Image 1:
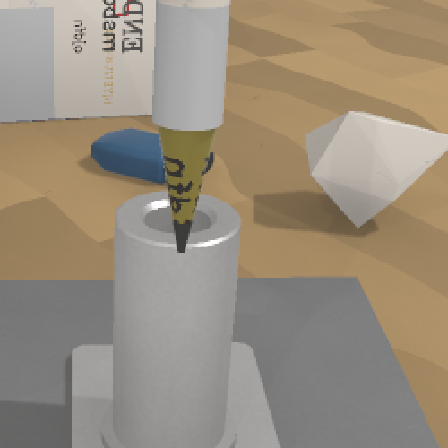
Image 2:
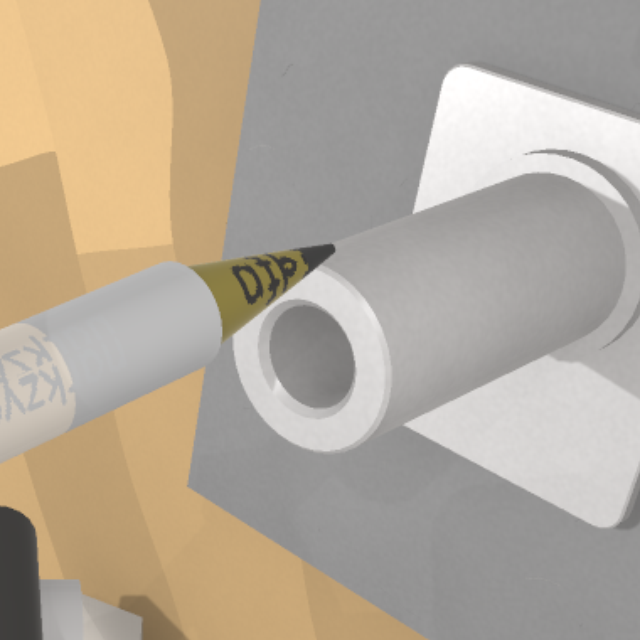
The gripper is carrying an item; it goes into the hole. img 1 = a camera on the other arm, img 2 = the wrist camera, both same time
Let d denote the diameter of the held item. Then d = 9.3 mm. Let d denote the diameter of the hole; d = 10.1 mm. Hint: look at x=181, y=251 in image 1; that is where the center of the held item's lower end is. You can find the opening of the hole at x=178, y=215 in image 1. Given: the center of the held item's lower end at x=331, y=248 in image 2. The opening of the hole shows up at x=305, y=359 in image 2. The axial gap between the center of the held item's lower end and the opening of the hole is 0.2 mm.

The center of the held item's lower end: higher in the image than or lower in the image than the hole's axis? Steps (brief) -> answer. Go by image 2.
Leading end at x=331, y=248, hole at x=305, y=359
Gap along the axis ≈ 0.2 mm
Pushed straight in, it lands at x=332, y=248
Its miss has a component of 93.6 px toward the top of the picture
Scale that way ≈ 10.96 px/mm
Offset = 93.6 / 10.96 = 8.5 mm
Answer: Higher

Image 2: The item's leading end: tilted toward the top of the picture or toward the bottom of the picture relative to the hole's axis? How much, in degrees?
Up, 3°

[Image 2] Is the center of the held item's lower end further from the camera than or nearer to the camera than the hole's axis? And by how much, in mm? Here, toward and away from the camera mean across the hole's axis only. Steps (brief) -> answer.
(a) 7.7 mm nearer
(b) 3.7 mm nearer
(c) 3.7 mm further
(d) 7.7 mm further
Image 2: leading end at x=331, y=248, hole at x=305, y=359
Image 1: leading end at x=181, y=251, hole at x=178, y=215
Let g be the gap along the axis, d the offset away from image 2's camera, and s the offset downward in image 2
s ≈ -8.5 mm
In image 2 it looks -5.8 mm out along the axis: 0.69 g + 0.72 d + 0.03 s = -5.8
In image 1 it looks 0.7 mm across the axis (right is positive): 0.7 d - 0.72 s = 0.7
Solving: g = 0.0 mm, d = -7.7 mm
Answer: a

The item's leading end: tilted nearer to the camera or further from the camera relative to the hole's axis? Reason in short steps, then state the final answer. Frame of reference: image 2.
Leading end at x=331, y=248
30 mm back along its center line: x=78, y=361
If it were straight, that would be at x=82, y=339
The difference has a component of 11.9 px further from the camera
At about 8.01 px/mm, that's 11.9 / 8.01 = 1.5 mm
Its tail end leans asin(1.5 / 30) = 3° that way, so its leading end points nearer to the camera
Answer: Nearer

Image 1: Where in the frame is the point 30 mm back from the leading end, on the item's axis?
x=191, y=36

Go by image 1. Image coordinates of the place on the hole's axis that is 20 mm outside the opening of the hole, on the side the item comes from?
x=183, y=87

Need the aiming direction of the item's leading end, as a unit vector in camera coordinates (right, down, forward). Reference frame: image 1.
[-0.05, 0.92, 0.39]

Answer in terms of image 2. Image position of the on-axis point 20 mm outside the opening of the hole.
x=153, y=423

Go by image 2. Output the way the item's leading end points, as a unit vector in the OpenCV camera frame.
[0.78, -0.38, 0.49]

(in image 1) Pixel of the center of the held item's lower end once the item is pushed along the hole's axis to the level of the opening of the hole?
x=181, y=252
